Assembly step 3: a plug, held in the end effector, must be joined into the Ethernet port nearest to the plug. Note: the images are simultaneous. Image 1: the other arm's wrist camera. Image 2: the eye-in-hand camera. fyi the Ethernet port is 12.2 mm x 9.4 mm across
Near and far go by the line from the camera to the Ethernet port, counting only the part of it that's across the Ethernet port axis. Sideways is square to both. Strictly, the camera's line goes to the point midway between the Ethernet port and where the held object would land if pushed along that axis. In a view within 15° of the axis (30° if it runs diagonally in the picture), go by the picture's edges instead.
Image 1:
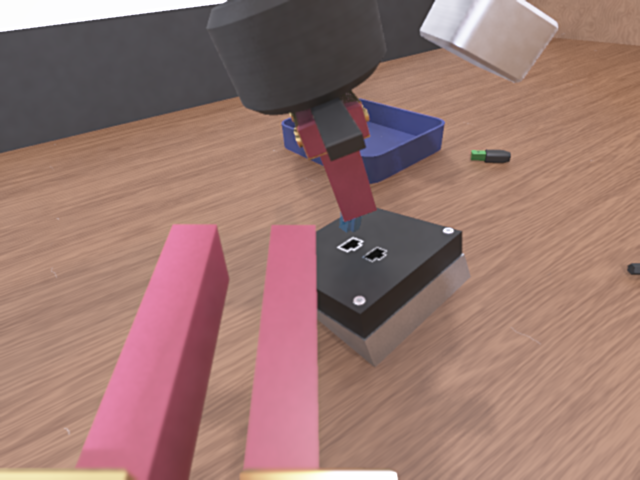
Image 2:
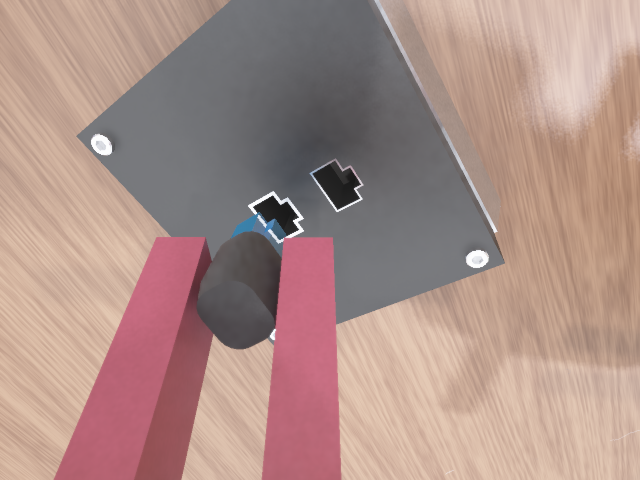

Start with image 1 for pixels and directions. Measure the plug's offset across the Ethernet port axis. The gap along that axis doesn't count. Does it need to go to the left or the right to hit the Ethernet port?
left

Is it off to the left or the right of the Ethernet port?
right

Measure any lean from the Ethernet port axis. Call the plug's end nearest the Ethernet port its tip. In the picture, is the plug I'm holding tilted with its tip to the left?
Yes

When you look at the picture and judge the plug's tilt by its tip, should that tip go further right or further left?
The tip should go further right.

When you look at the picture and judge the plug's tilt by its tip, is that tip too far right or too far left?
The tip is too far left.

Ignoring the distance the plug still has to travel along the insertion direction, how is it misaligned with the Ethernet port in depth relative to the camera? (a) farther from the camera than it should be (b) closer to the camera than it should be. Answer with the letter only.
a

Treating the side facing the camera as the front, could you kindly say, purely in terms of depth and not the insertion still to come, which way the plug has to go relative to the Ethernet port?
Toward the front

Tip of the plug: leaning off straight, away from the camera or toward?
Away

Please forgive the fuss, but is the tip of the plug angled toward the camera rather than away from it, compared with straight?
No
